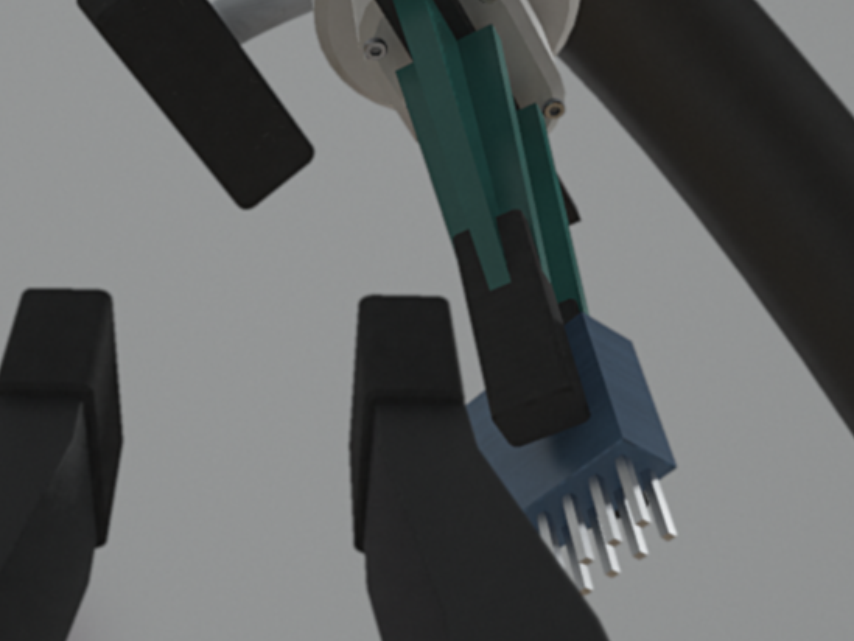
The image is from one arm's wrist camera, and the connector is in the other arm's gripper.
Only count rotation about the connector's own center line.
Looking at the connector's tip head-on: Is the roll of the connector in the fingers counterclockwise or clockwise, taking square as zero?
counterclockwise
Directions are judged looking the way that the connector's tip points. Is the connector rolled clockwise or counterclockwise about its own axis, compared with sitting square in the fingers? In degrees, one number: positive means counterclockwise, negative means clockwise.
-22.4
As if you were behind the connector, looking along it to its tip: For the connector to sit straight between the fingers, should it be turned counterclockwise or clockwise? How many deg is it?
counterclockwise, 22.4 degrees
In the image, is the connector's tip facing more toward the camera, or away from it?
toward
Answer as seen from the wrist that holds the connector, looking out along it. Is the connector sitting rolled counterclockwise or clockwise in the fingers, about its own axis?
clockwise
